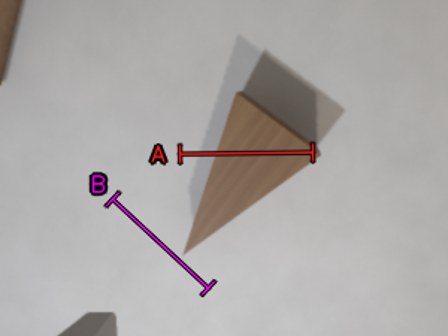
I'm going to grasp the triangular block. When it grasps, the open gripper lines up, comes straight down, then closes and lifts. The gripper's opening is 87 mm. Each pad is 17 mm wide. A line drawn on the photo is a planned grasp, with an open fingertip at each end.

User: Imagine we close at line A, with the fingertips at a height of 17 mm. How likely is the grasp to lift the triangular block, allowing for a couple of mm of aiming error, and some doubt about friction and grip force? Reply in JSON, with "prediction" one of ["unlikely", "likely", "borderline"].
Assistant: {"prediction": "unlikely"}
